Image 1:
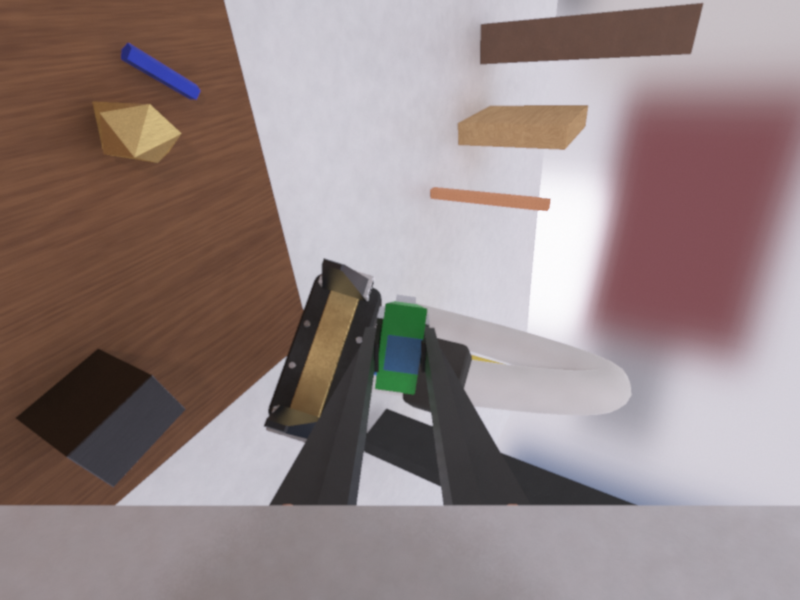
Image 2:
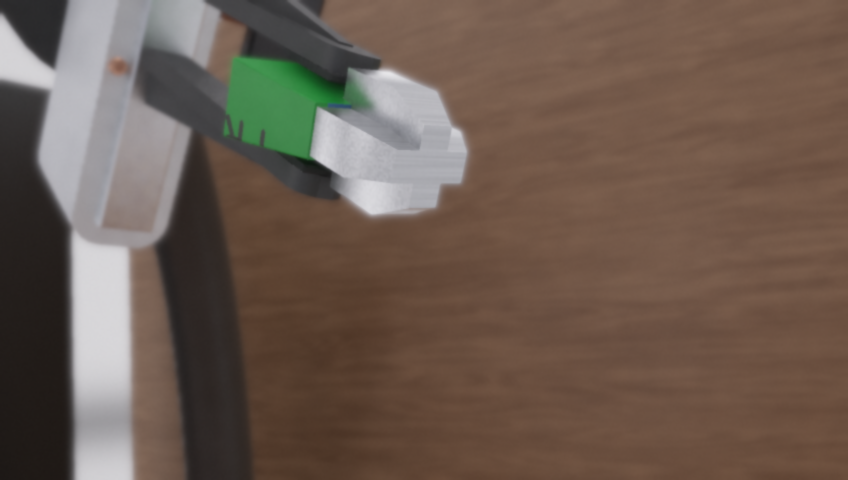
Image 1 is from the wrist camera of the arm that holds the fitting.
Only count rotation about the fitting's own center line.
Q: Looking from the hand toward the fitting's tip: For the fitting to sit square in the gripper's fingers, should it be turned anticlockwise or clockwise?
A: Anticlockwise

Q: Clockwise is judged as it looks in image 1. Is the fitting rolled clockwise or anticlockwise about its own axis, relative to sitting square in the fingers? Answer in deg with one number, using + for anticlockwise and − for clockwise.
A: -7

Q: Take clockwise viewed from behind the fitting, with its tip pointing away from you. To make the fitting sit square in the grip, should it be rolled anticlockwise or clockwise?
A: Anticlockwise
